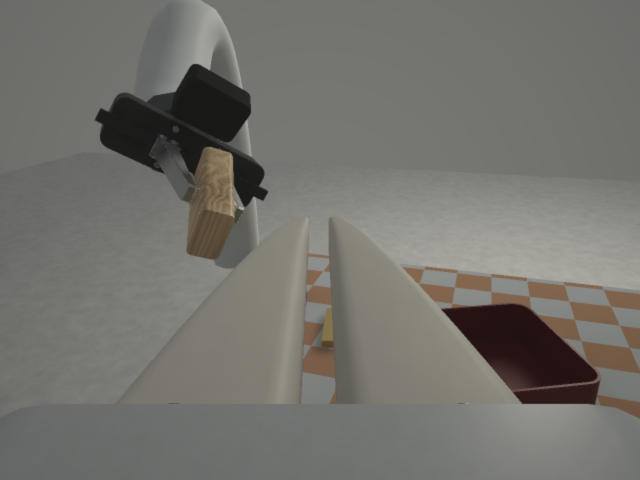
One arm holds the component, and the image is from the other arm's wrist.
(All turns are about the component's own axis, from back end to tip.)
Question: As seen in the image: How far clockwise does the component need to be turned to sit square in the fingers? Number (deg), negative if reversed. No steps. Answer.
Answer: 12
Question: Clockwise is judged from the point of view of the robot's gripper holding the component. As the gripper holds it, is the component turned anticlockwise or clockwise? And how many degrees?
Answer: Clockwise, 12°
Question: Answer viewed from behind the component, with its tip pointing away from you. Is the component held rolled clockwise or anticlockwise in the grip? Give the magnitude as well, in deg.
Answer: Clockwise, 12°
